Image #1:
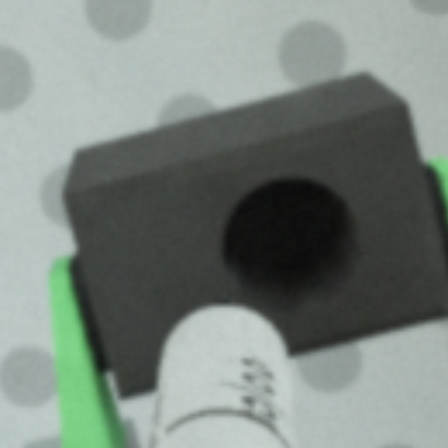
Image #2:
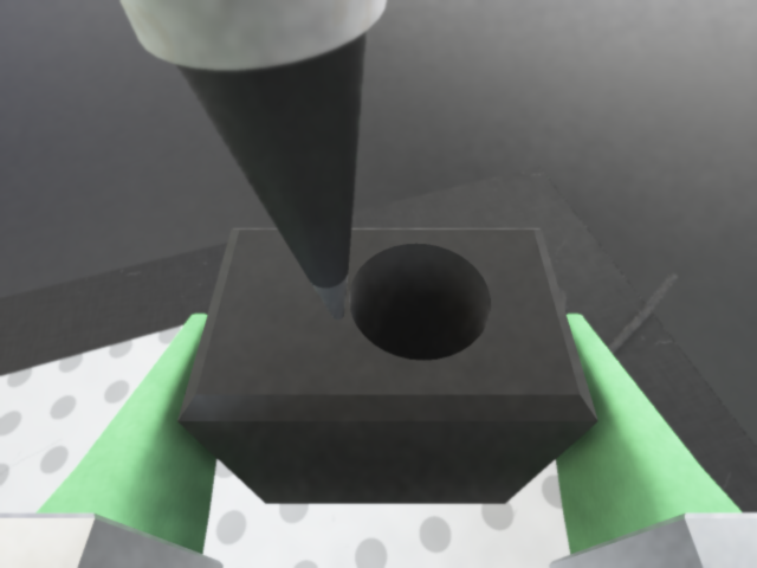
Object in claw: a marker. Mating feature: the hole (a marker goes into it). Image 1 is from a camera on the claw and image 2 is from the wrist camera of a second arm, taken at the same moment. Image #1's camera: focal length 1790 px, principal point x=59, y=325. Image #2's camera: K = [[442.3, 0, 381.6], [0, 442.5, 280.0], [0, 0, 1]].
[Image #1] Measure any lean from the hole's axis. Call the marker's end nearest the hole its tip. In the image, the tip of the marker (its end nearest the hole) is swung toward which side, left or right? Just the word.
right
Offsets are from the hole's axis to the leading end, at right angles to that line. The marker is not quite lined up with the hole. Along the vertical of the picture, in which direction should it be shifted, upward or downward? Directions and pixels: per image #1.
Upward
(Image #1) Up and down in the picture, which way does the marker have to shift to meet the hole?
Up
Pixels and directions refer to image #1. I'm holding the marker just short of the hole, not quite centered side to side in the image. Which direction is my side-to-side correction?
Rightward.
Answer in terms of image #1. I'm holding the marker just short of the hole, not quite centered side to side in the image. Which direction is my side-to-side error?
Leftward.
